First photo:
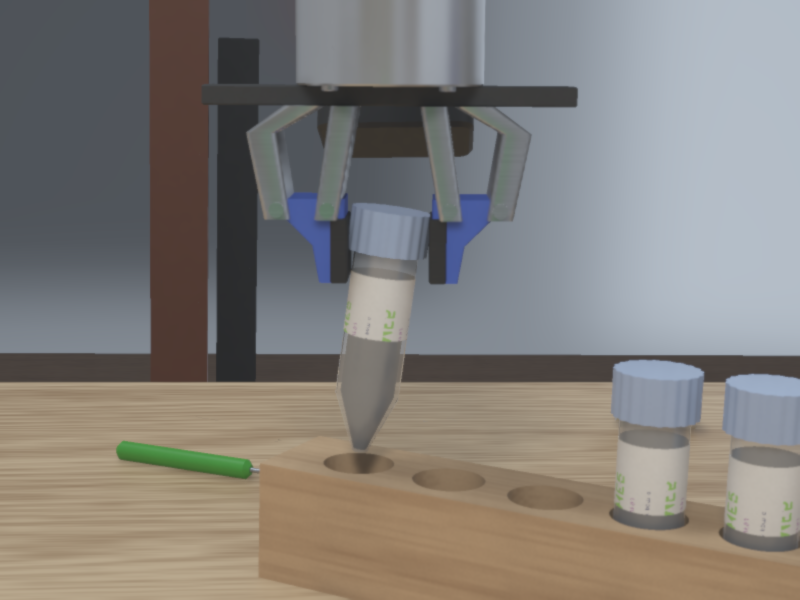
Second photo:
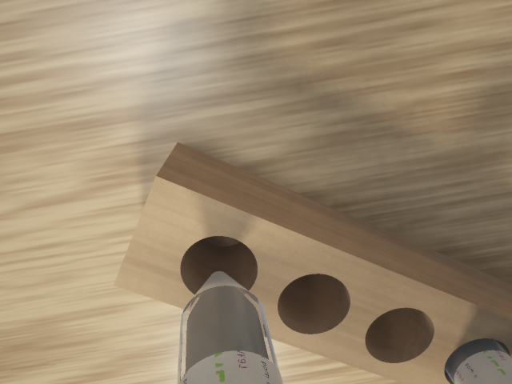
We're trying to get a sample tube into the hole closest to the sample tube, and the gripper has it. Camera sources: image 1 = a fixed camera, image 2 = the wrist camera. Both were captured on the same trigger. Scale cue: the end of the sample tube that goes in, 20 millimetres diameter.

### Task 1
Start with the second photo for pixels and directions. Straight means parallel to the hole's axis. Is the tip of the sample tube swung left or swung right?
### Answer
It's swung left.

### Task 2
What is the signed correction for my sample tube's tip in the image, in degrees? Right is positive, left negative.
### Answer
6.1°
